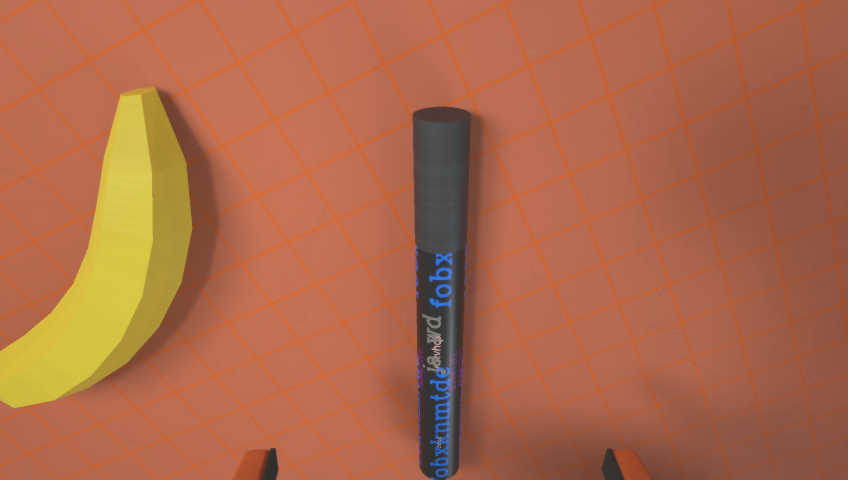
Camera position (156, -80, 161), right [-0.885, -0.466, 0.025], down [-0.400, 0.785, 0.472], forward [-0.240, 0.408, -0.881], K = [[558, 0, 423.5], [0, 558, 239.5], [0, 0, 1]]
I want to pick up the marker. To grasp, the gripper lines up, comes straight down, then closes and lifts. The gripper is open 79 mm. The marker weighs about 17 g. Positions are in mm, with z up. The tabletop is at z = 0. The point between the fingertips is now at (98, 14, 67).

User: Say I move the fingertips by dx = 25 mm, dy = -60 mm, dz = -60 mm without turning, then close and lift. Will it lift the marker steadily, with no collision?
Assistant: Yes

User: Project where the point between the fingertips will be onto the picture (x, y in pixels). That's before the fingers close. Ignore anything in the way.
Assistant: (455, 125)

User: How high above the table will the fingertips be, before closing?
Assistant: 7 mm

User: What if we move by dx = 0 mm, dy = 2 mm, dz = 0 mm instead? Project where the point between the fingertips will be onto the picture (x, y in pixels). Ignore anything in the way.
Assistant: (437, 464)

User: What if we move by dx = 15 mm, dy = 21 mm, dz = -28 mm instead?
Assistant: (360, 409)

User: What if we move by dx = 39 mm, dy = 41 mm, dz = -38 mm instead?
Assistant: (264, 403)

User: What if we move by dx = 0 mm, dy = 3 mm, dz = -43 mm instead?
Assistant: (429, 352)
